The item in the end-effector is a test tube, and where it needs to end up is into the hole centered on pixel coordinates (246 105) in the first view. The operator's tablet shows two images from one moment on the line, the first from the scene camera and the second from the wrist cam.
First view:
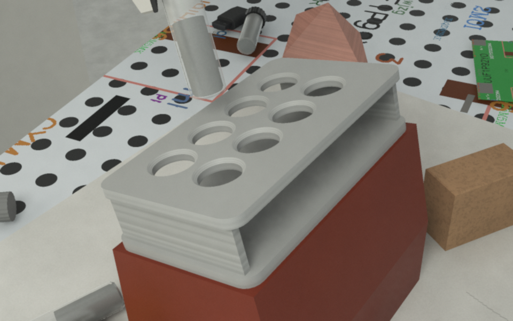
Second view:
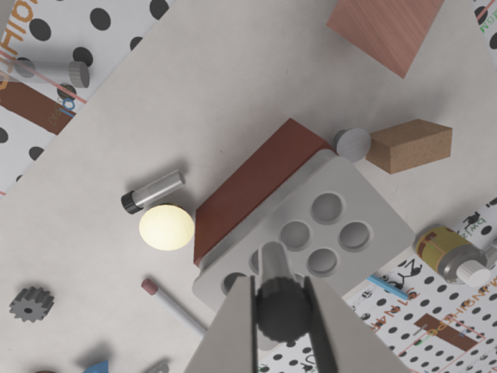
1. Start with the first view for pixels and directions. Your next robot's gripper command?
Swing the test tube's rear end 7 degrees to the near side, pivoting on its tip. Shift the test tube 12.8 mm right and 3.7 mm to the far side. Then slide it straight in.
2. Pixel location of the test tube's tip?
(209, 93)
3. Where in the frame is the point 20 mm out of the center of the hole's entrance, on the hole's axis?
(234, 58)
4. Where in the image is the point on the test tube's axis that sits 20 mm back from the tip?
(194, 43)
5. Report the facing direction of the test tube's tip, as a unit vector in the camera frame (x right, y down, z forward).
[0.25, 0.90, 0.36]
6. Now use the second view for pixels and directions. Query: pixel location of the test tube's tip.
(272, 251)
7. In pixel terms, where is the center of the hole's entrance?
(295, 236)
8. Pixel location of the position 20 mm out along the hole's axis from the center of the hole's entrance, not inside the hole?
(302, 255)
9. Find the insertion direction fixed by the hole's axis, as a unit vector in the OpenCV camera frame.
[0.03, -0.27, 0.96]
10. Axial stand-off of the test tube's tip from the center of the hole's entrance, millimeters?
10.4 mm
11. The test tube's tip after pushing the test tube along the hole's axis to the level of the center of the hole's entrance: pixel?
(271, 242)
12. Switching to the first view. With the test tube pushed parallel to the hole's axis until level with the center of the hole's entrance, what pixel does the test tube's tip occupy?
(215, 117)
